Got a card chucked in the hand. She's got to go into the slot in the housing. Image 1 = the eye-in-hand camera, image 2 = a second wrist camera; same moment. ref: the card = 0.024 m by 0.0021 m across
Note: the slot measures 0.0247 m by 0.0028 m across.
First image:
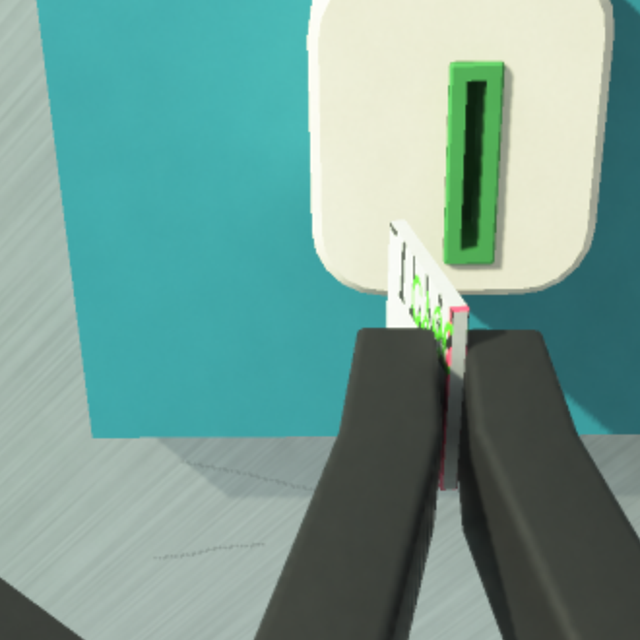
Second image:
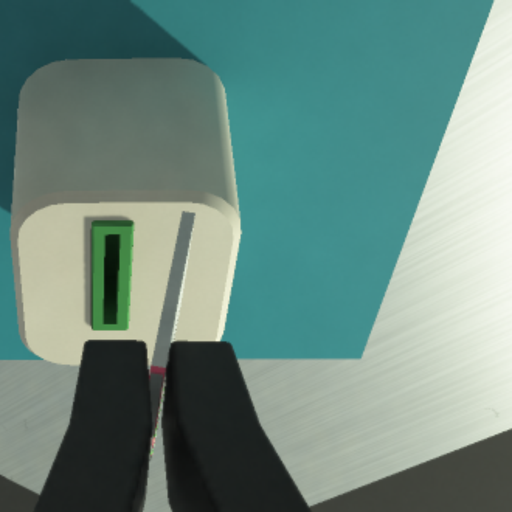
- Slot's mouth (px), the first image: [473, 168]
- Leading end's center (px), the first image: [394, 301]
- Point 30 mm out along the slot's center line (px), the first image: [495, 246]
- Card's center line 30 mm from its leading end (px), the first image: [450, 396]
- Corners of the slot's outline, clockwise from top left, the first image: [466, 81], [487, 80], [479, 250], [460, 250]
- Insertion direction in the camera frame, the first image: [0.03, -0.49, 0.87]
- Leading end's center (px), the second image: [181, 262]
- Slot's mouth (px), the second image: [111, 281]
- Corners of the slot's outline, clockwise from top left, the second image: [104, 234], [120, 234], [117, 324], [103, 324]
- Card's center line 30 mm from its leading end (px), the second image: [152, 408]
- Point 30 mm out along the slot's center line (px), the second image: [113, 413]
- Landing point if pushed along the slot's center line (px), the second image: [178, 219]
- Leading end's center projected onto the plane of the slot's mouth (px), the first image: [392, 274]
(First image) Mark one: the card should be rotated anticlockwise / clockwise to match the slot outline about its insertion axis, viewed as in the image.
anticlockwise
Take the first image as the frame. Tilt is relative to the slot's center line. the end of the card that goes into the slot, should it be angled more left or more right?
right
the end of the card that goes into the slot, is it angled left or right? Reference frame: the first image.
left
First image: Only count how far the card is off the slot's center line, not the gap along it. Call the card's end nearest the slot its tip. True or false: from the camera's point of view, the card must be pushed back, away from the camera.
False
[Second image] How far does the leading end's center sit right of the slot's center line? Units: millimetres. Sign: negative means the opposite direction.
+12.4
